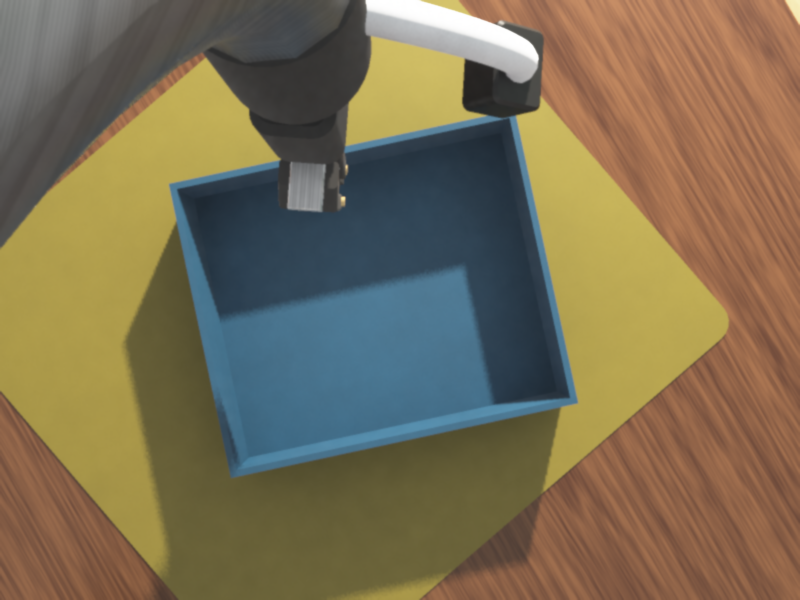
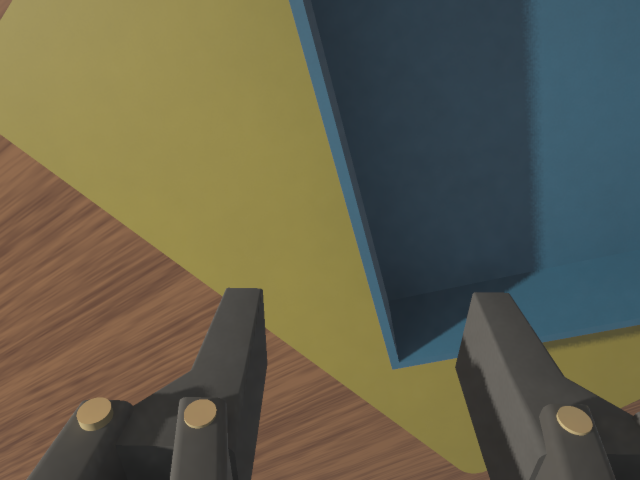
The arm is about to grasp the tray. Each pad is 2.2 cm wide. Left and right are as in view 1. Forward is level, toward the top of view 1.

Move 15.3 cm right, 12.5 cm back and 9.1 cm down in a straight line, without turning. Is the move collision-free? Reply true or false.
false
